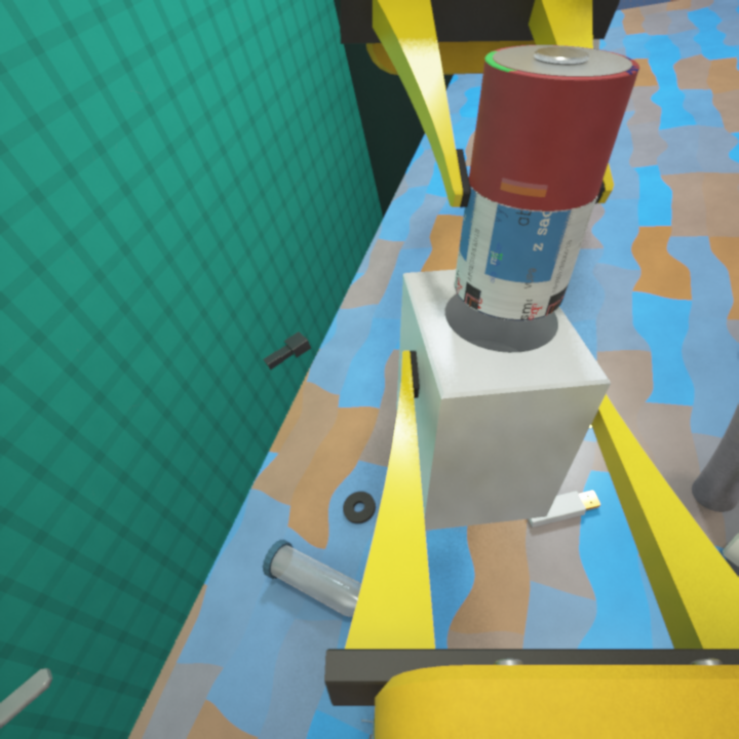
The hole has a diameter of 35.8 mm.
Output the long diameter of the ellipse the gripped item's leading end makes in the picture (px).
110
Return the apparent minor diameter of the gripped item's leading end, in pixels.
59
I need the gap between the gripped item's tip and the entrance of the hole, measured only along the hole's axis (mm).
9.6
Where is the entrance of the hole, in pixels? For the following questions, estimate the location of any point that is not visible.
(500, 315)
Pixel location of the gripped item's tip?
(507, 288)
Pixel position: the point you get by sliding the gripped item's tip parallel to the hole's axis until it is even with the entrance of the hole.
(502, 313)
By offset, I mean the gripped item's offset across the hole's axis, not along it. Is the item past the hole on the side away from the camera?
Yes
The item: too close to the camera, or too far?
Too far
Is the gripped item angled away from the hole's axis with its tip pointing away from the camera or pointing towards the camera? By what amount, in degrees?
0 degrees
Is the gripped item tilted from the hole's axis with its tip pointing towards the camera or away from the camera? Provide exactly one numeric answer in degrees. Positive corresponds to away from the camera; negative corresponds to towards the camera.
0
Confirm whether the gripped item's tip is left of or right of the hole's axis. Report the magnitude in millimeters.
0.3 mm right
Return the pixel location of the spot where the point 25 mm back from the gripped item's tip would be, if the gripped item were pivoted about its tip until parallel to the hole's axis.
(525, 212)
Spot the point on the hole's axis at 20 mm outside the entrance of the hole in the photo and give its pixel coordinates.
(513, 261)
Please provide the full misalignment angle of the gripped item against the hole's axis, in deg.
0
